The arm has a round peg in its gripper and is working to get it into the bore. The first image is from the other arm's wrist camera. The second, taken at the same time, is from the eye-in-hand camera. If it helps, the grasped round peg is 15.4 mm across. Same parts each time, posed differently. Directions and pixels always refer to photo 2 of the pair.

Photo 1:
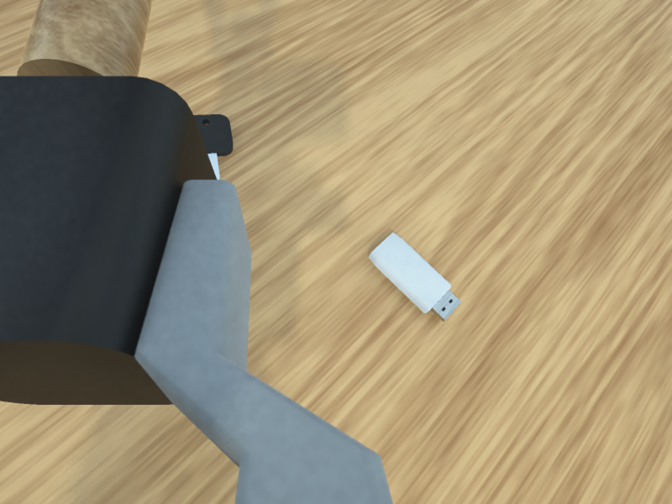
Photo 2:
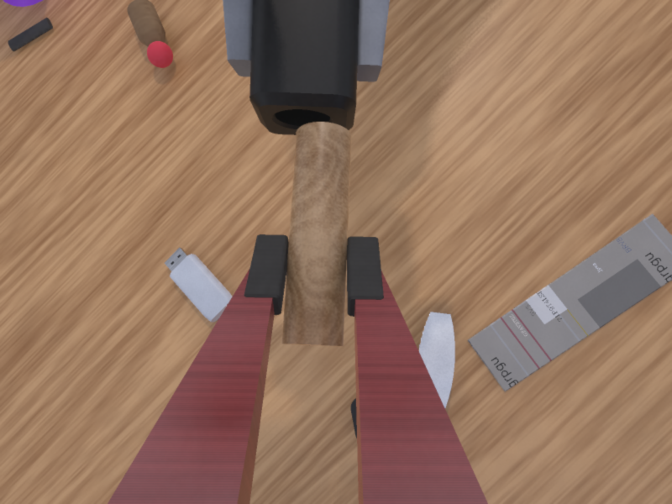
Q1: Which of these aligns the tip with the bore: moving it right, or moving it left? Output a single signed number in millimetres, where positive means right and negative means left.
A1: -6.1
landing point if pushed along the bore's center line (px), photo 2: (324, 117)
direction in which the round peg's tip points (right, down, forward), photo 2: [0.04, -0.98, 0.21]

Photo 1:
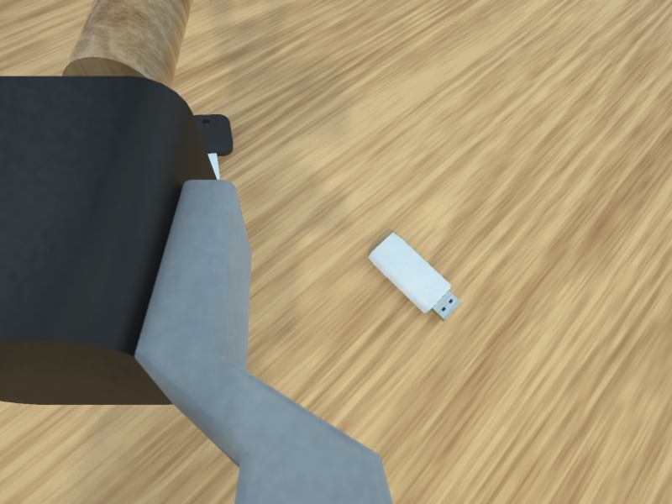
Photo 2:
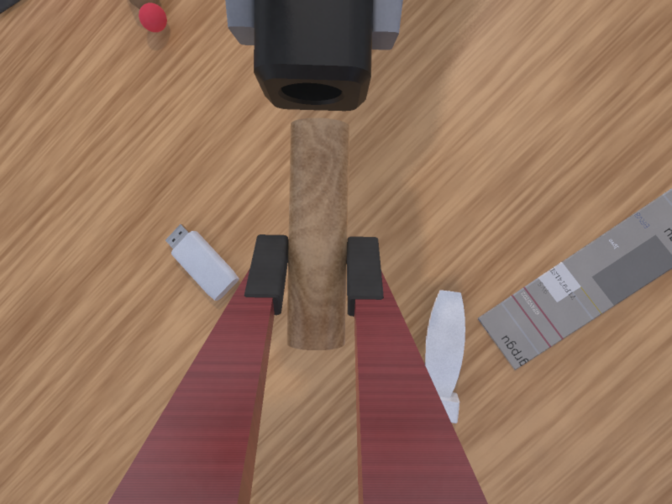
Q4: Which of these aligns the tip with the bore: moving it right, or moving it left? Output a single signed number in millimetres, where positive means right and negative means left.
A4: -2.4
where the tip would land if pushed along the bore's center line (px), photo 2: (320, 94)
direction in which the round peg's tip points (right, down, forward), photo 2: [0.02, -1.00, -0.03]

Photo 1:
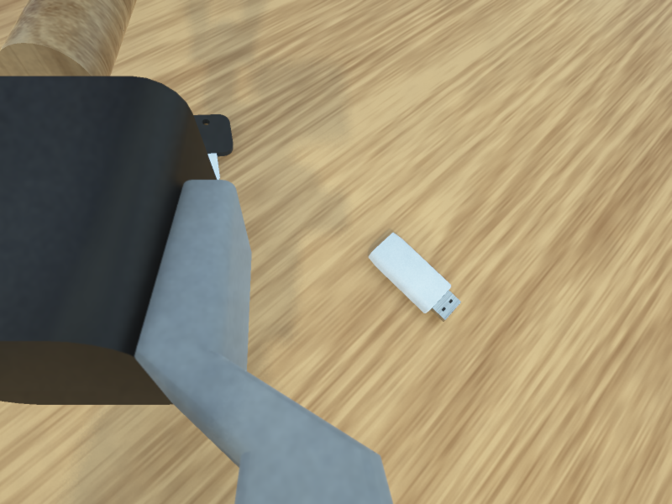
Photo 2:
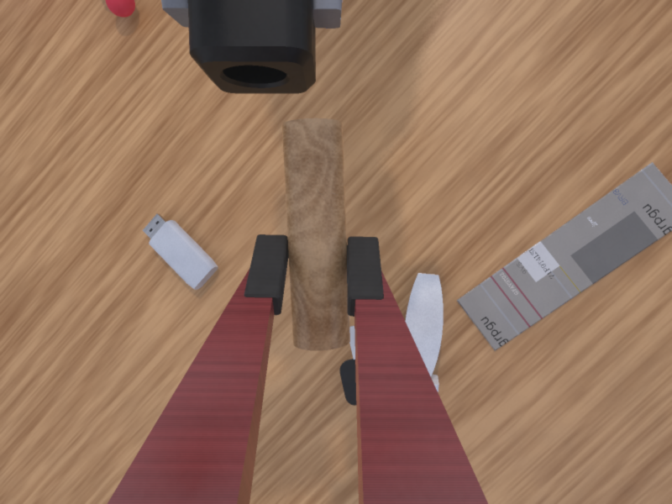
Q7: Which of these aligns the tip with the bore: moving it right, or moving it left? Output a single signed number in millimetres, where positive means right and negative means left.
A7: -14.1
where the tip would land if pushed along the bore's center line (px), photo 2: (311, 77)
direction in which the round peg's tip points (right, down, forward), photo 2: [-0.04, -0.99, -0.11]

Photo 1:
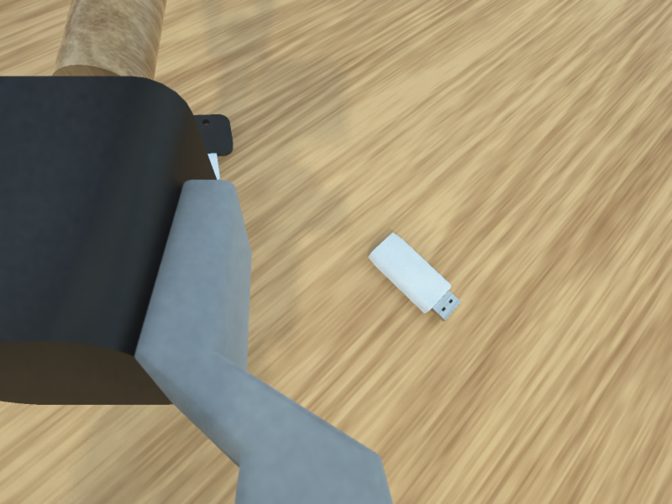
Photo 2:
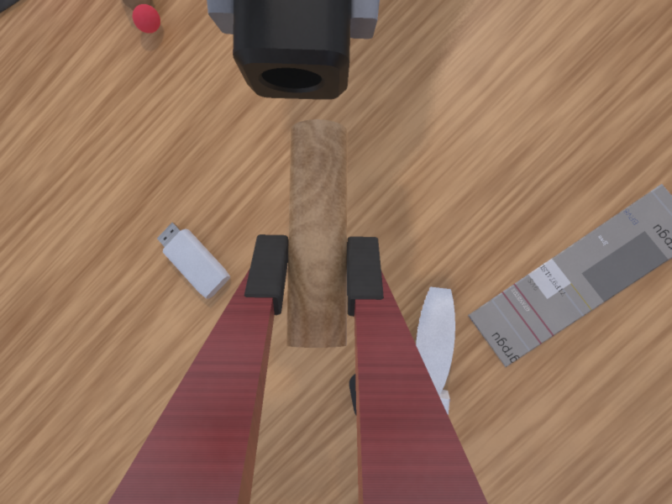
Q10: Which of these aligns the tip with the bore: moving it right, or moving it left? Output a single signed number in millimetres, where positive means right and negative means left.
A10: -7.4
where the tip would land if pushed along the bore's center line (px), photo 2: (319, 86)
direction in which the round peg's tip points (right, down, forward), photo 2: [0.00, -0.99, 0.12]

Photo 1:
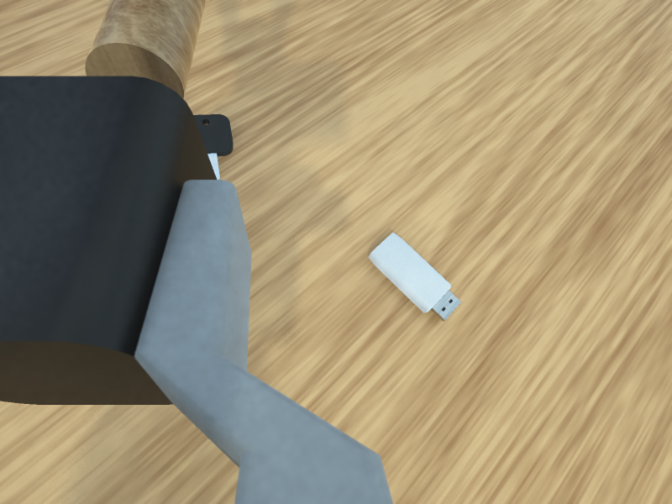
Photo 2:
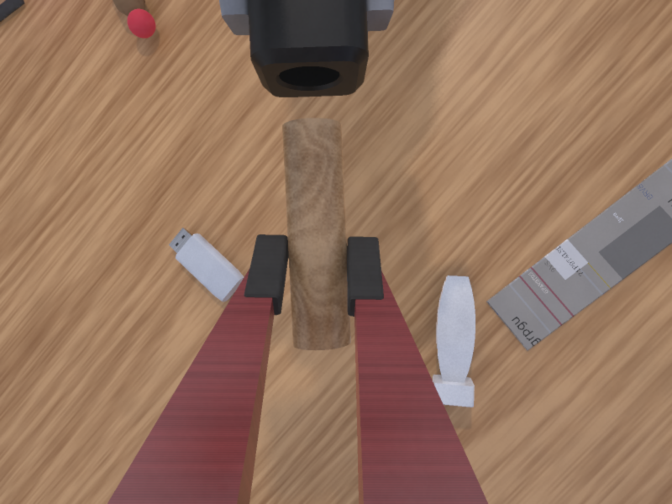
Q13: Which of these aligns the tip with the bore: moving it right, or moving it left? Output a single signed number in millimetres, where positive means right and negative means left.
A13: 0.0
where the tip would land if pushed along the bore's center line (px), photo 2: (309, 79)
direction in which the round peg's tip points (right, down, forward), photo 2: [-0.05, -1.00, -0.03]

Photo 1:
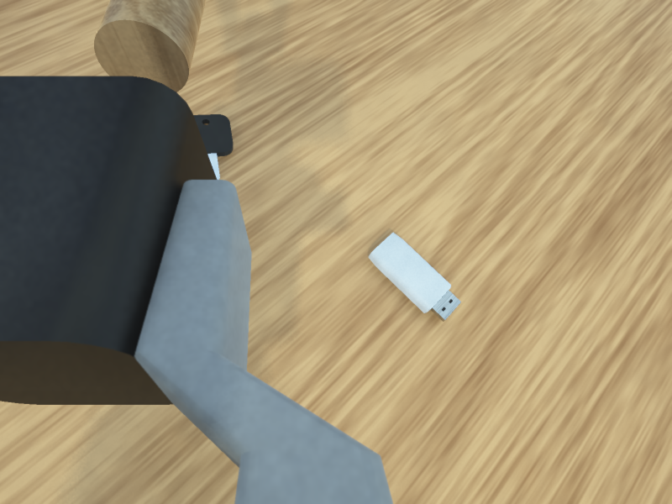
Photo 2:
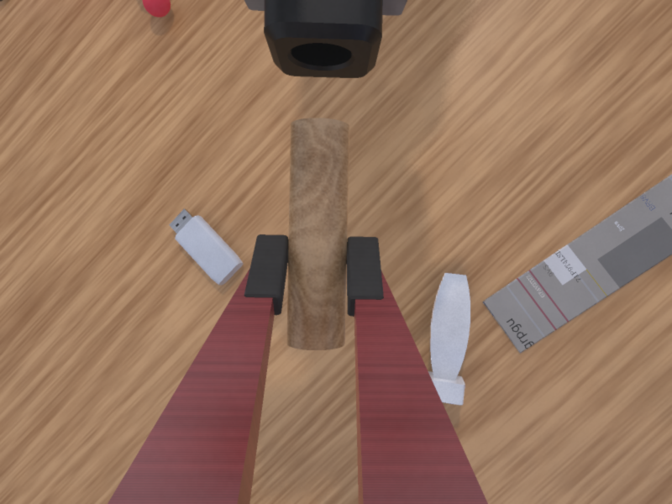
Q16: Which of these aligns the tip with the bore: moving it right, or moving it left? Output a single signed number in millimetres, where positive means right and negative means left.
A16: 0.0
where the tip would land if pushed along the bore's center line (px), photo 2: (321, 57)
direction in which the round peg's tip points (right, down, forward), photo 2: [0.02, -1.00, -0.03]
